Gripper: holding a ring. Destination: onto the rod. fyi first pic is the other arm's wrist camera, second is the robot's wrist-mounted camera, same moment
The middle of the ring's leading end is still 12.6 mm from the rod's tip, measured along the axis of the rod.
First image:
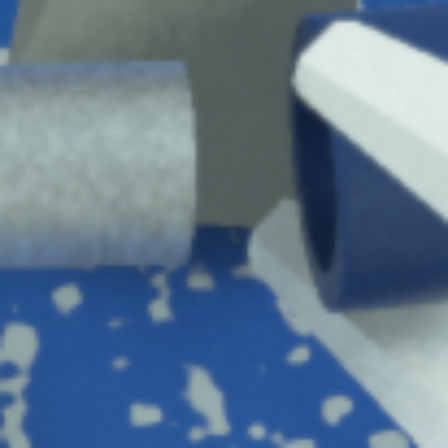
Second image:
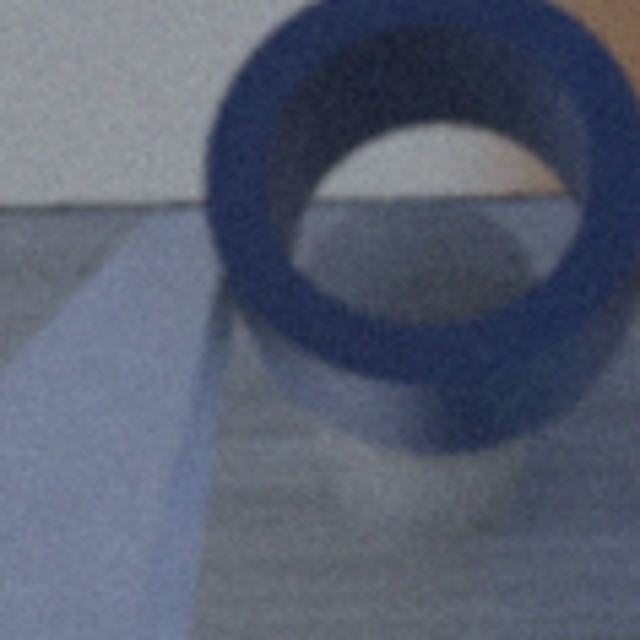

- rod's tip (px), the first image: (182, 162)
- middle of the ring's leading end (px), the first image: (315, 165)
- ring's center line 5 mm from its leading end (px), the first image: (369, 160)
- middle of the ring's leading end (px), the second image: (439, 259)
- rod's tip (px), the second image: (418, 314)
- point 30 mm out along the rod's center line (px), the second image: (409, 181)
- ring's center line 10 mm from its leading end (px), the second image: (432, 204)
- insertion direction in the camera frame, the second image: [0.00, 0.32, 0.95]
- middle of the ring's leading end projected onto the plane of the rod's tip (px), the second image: (441, 309)
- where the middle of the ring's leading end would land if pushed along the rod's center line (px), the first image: (179, 168)

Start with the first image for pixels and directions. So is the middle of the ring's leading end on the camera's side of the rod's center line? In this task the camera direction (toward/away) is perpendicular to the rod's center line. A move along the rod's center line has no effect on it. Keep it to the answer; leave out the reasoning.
no

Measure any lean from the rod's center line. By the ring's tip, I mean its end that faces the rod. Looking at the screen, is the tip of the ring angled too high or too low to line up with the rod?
Too low

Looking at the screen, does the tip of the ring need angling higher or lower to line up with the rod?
Higher

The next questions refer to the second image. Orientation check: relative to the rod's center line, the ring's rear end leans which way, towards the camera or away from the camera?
away
